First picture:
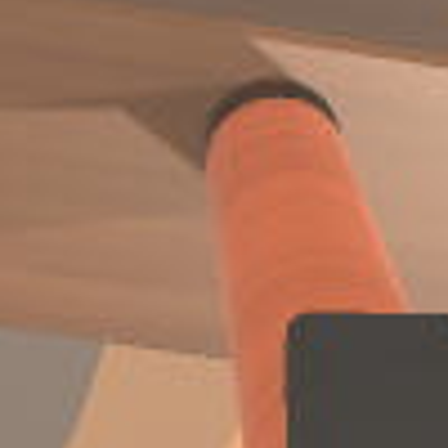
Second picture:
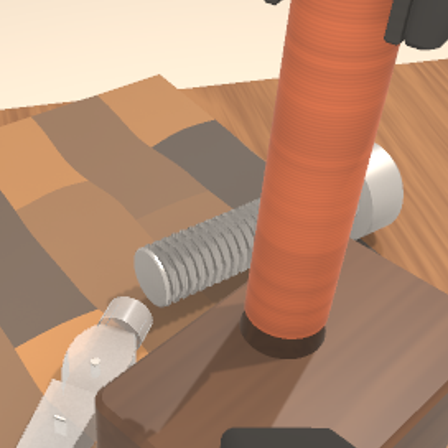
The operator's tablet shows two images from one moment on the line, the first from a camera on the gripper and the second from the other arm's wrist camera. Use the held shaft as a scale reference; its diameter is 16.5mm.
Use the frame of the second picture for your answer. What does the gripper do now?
It's lined up and straight, so push it straight in.
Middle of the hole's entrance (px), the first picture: (271, 144)
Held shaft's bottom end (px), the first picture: (275, 162)
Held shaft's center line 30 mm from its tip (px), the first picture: (307, 284)
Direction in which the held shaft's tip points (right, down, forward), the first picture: [0.00, -0.38, 0.93]
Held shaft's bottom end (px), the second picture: (286, 308)
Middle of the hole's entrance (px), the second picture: (282, 327)
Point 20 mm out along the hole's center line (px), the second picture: (297, 253)
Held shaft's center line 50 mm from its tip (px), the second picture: (333, 79)
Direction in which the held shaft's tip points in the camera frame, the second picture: [0.00, 0.67, 0.74]
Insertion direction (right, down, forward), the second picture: [0.00, 0.67, 0.74]
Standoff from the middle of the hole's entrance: 5.5 mm
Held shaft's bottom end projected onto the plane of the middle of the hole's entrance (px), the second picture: (282, 327)
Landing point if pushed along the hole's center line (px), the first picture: (271, 144)
